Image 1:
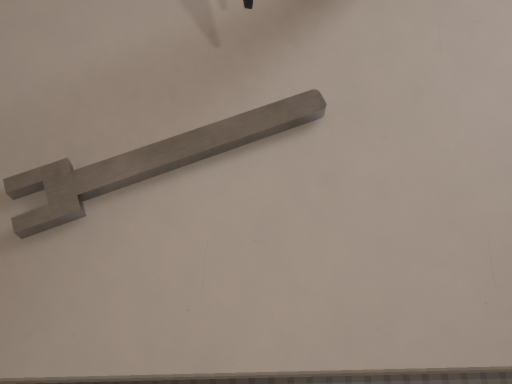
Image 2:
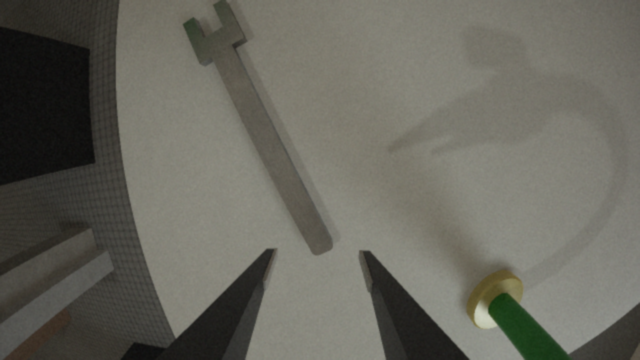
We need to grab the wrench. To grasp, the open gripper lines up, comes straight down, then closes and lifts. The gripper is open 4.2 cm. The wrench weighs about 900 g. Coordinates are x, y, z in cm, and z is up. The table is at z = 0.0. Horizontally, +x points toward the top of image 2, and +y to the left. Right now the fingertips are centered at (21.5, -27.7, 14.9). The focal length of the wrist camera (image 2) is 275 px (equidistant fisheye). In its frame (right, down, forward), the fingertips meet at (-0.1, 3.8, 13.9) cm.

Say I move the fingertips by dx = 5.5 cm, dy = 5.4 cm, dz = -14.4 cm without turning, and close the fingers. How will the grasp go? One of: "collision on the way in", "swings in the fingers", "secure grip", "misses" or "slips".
swings in the fingers

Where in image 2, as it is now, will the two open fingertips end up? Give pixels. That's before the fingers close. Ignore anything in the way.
(246, 138) and (286, 138)

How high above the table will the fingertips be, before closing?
0.5 cm

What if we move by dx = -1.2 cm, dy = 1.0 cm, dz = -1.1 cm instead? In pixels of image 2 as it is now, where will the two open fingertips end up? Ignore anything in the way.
(265, 262) and (338, 265)

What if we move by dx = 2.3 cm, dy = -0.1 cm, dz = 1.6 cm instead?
(272, 220) and (368, 223)
